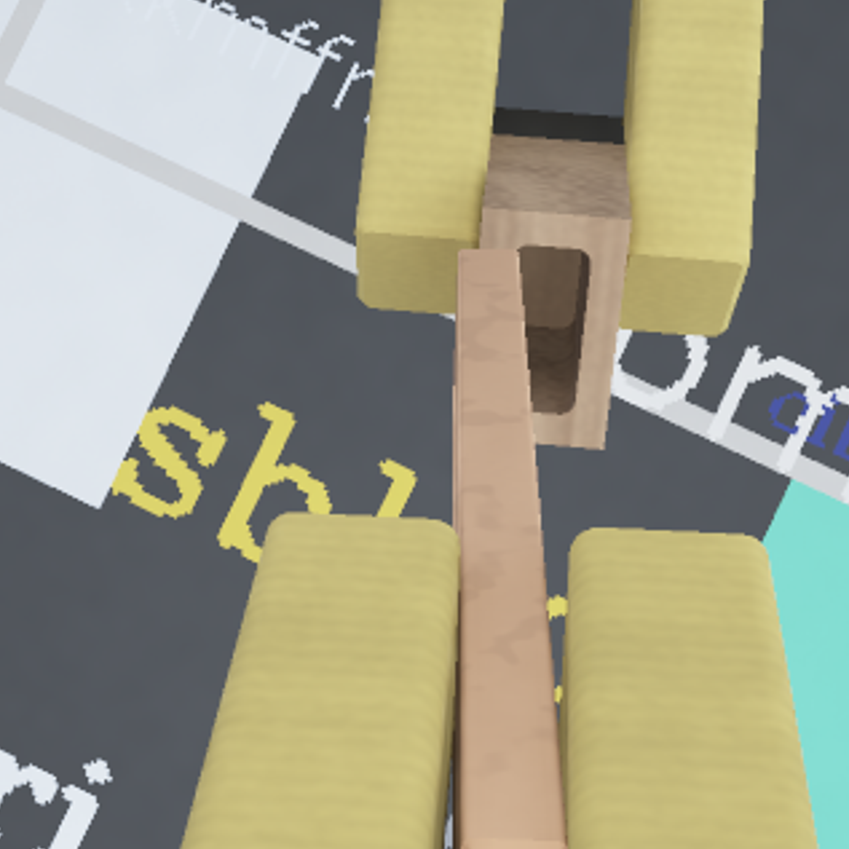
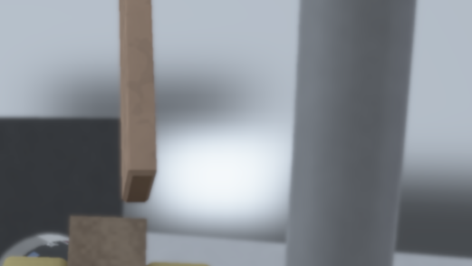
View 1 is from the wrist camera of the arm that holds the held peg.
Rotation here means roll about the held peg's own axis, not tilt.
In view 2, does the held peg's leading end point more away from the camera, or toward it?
toward
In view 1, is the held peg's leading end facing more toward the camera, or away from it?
away
